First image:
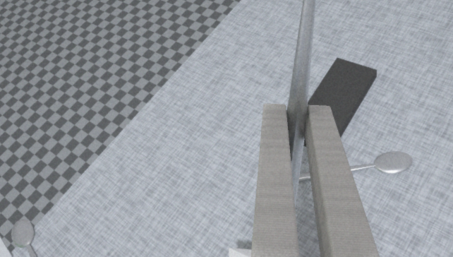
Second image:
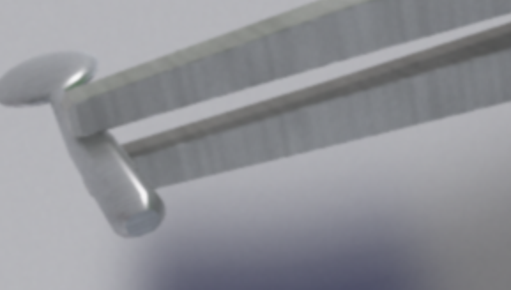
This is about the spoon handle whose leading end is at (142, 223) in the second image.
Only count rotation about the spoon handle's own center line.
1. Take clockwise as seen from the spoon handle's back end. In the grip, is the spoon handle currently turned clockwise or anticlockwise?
Clockwise
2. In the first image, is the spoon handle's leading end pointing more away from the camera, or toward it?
Away
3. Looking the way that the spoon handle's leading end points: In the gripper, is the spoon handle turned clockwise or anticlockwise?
Clockwise
